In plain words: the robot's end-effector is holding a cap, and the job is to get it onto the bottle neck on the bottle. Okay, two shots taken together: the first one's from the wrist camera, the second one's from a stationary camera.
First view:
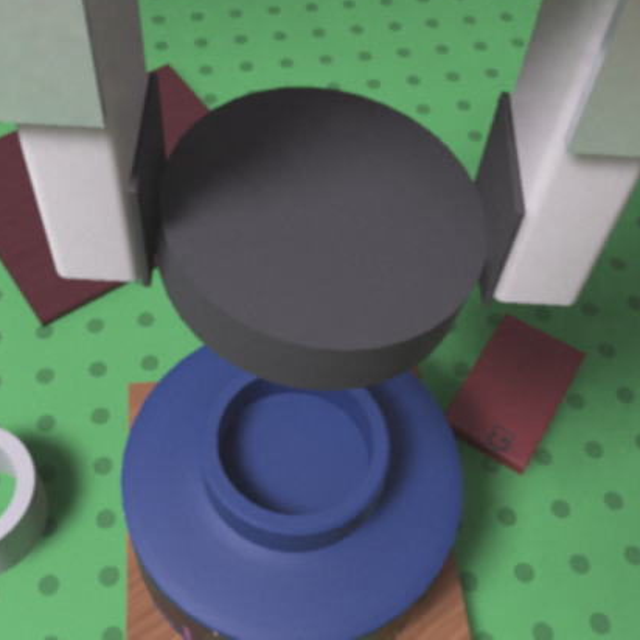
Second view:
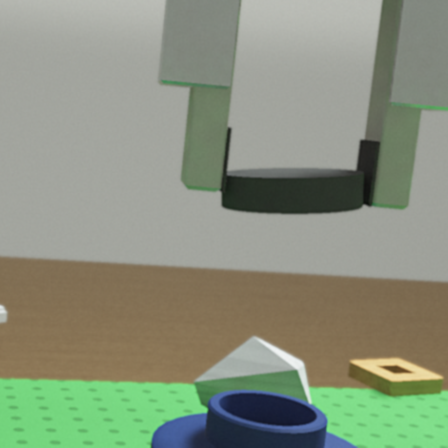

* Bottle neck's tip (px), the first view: (295,439)
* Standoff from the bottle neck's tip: 70.1 mm
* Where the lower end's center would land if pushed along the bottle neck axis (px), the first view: (293,449)
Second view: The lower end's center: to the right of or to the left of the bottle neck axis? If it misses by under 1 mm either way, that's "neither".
neither
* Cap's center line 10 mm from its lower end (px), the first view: (324,211)
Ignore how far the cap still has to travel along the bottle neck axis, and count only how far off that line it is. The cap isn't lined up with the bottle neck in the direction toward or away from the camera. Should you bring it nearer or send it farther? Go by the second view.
Nearer
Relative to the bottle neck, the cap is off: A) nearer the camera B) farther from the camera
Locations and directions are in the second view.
B
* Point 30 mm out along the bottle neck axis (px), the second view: (277,323)
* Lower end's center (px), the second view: (291,206)
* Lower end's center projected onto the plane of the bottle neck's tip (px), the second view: (267,406)
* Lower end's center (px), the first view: (312,252)
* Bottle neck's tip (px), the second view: (267,408)
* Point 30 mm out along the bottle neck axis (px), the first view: (302,370)
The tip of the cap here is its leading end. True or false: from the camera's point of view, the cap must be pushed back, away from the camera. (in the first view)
True
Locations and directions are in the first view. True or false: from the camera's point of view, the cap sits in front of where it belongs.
True
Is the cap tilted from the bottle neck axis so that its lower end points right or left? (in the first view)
Left
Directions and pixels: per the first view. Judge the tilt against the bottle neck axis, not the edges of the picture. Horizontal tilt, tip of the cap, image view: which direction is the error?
Left
